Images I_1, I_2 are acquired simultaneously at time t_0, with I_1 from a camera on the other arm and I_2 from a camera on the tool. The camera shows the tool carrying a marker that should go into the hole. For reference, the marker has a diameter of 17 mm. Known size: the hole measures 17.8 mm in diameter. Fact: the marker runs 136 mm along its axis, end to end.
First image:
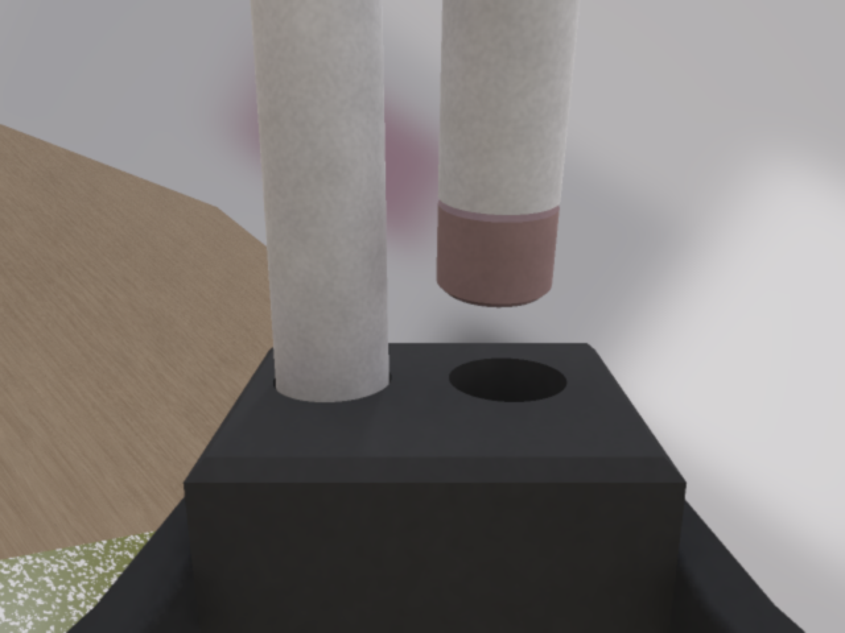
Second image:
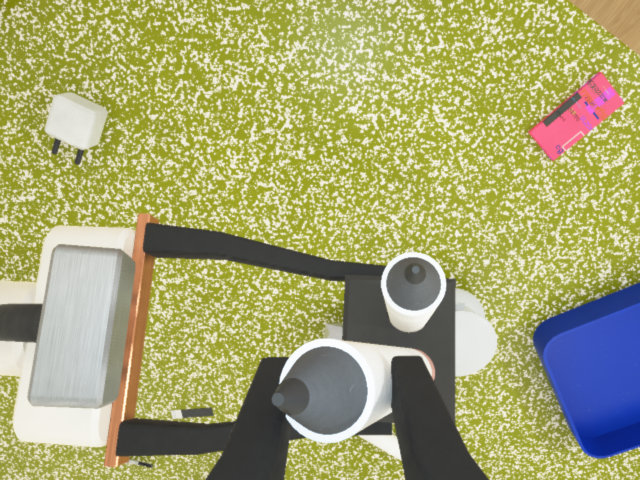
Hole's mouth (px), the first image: [507, 378]
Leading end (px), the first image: [493, 286]
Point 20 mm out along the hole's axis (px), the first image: [511, 248]
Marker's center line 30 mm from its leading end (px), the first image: [506, 73]
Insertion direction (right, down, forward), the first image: [0.00, 0.96, 0.29]
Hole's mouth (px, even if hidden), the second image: [407, 377]
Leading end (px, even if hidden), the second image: [411, 372]
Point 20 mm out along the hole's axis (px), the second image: [408, 378]
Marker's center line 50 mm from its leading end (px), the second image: [389, 376]
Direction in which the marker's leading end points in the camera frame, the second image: [0.29, 0.21, 0.94]
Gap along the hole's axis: 14.0 mm
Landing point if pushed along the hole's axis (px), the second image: [411, 371]
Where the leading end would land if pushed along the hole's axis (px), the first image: [490, 374]

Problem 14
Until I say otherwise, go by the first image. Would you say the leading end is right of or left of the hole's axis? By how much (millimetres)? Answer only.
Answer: Left, 2.5 mm

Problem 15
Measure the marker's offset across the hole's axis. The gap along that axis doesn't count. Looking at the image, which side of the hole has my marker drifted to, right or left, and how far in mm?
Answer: Left, 2.5 mm

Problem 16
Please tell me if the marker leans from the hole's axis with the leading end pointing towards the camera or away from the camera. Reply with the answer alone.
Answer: Away

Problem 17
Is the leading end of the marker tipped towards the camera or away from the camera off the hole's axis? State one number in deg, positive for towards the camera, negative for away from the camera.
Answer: -8.4

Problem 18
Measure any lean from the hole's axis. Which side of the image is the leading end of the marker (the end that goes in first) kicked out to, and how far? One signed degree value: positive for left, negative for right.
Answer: 1.8°

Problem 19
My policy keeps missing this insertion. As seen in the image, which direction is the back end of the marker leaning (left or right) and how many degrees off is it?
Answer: Right, 1.8 degrees

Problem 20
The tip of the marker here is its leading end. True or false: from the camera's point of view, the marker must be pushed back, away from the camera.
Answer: False

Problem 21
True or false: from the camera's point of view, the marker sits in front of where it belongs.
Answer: False

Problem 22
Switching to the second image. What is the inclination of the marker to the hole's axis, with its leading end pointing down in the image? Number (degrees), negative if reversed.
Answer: -0.4
